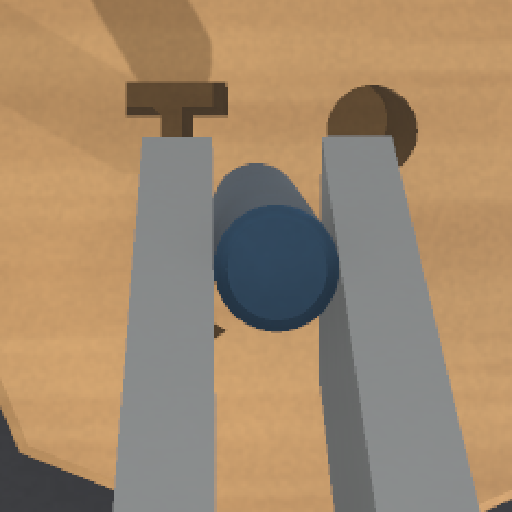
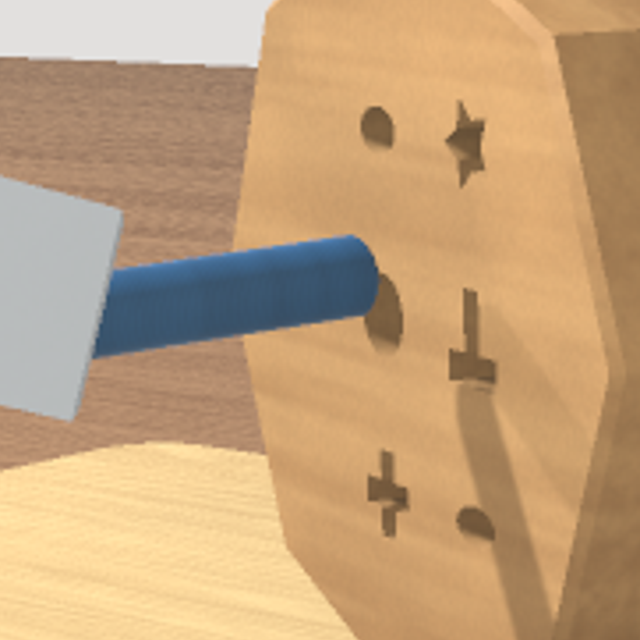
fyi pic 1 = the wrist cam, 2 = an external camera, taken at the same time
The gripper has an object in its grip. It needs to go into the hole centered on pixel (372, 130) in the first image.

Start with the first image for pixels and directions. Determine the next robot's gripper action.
Tilt the object's tail end 4° right, pivoting on its leading end. Shift the object 12.2 mm right and 6.5 mm toward the top of the picture. Then guide it straight in.
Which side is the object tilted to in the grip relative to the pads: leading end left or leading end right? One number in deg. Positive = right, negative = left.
0
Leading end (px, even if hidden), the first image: (256, 206)
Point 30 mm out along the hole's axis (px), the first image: (426, 153)
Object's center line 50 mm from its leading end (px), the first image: (273, 257)
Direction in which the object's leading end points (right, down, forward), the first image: [0.00, 0.10, 0.99]
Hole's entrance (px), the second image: (382, 315)
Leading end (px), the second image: (362, 274)
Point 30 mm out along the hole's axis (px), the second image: (119, 343)
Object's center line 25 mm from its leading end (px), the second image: (141, 308)
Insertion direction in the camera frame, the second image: [0.88, -0.15, 0.46]
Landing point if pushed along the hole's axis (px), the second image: (437, 267)
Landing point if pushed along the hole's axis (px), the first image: (248, 198)
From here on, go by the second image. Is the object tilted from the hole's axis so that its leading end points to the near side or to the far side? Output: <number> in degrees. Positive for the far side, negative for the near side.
4
